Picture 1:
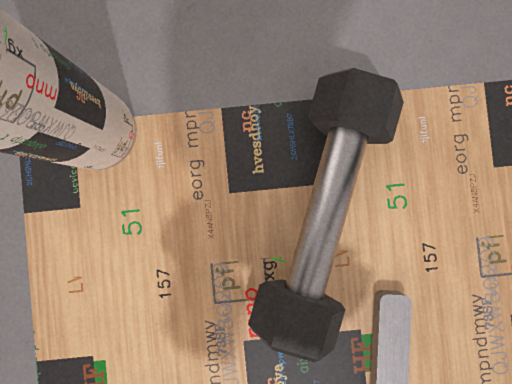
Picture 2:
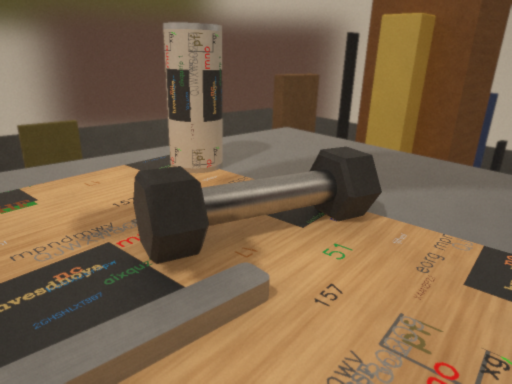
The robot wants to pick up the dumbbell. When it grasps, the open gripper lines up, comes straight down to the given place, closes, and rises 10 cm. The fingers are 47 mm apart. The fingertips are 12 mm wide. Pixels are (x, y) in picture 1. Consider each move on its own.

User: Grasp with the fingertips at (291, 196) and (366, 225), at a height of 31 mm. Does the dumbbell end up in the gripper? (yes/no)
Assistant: no

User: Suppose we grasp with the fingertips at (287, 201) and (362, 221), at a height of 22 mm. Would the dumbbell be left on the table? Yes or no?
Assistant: No

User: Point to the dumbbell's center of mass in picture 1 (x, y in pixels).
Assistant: (326, 212)

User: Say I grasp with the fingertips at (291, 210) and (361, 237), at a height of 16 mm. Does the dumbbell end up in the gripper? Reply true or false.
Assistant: true
